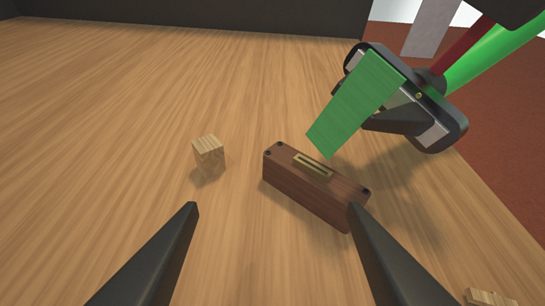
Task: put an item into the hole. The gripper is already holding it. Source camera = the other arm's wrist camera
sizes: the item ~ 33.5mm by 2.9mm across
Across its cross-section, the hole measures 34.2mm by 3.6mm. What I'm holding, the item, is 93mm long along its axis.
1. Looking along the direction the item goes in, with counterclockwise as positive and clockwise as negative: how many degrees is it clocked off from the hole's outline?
-10.2°

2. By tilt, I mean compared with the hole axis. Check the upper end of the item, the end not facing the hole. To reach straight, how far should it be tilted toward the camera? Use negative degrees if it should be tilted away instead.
-3.1°

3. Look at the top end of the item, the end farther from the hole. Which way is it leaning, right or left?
Right

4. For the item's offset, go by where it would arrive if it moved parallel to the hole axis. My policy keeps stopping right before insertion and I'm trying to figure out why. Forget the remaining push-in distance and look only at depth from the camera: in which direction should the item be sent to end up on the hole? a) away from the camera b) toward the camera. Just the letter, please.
b
